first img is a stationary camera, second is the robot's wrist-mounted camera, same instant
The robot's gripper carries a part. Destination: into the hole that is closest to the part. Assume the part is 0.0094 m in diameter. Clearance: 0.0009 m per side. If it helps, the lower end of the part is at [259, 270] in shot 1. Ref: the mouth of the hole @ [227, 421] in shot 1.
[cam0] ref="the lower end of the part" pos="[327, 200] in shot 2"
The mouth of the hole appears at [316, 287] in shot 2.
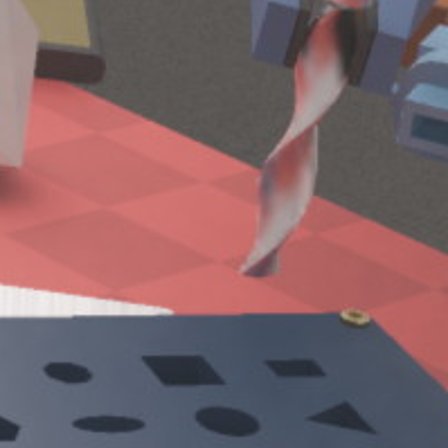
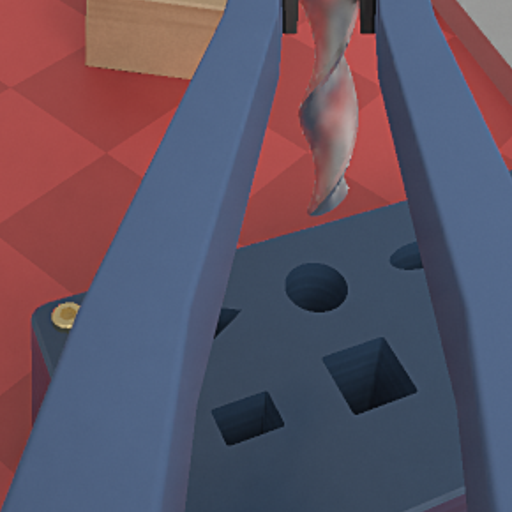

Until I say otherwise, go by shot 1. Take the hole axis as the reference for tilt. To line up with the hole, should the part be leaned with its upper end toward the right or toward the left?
Its upper end should be leaned toward the left.
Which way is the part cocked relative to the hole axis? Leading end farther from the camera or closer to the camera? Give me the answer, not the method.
farther
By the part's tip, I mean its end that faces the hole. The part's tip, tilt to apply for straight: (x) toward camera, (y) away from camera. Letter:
x
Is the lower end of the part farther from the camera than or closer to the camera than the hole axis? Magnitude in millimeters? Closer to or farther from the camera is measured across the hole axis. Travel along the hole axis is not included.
5.4 mm farther
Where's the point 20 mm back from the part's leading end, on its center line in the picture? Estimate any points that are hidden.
[291, 165]
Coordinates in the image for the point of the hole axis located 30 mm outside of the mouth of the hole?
[255, 259]
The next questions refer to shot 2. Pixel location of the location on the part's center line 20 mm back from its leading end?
[328, 99]
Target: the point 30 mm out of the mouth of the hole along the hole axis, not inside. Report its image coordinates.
[336, 158]
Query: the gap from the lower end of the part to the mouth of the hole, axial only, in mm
25.9
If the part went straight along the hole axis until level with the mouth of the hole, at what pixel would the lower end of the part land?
[310, 311]
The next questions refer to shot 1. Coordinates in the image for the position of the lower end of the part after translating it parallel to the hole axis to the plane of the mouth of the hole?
[235, 409]
